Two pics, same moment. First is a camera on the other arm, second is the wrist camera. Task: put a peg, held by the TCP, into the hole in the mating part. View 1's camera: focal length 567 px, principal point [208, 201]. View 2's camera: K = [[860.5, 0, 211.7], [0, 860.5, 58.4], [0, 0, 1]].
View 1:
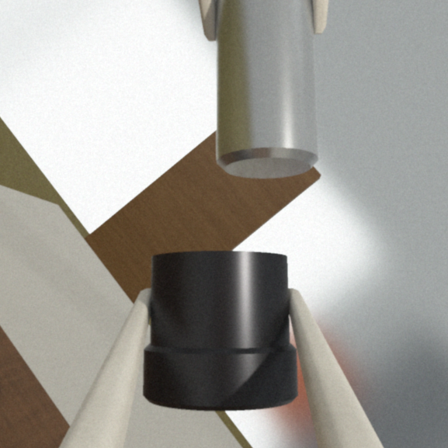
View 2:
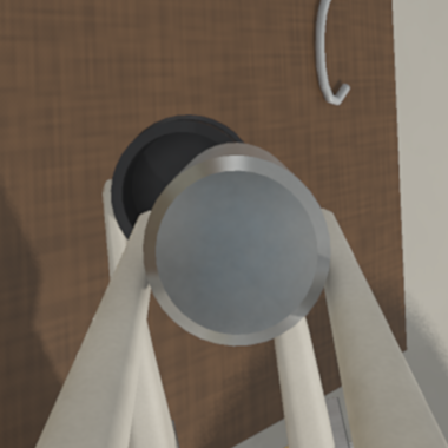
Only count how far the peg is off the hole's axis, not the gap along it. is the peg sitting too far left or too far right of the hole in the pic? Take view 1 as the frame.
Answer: too far right

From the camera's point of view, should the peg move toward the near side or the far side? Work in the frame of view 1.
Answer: Toward the far side.
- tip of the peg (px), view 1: [267, 168]
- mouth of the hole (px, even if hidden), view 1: [219, 257]
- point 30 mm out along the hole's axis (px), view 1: [218, 141]
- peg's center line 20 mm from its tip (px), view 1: [265, 93]
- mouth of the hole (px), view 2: [182, 192]
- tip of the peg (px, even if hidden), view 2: [235, 204]
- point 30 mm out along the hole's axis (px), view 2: [173, 205]
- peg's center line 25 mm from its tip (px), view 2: [235, 218]
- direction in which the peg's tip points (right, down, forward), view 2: [0.03, 0.07, 1.00]
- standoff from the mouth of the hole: 22.2 mm
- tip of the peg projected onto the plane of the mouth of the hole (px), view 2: [235, 195]
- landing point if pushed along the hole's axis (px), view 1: [269, 256]

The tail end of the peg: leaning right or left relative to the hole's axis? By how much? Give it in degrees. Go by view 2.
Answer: 0 deg
